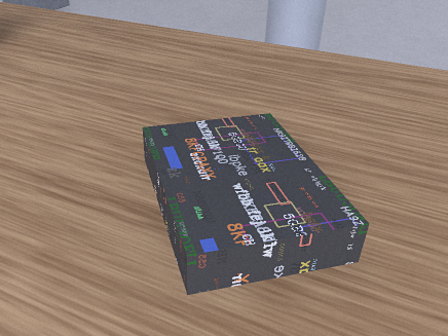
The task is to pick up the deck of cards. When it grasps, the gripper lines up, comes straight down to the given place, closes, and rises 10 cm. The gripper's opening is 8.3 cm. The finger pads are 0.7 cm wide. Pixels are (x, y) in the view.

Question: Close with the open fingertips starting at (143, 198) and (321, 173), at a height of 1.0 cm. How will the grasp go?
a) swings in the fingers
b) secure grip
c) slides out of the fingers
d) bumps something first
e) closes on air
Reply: b
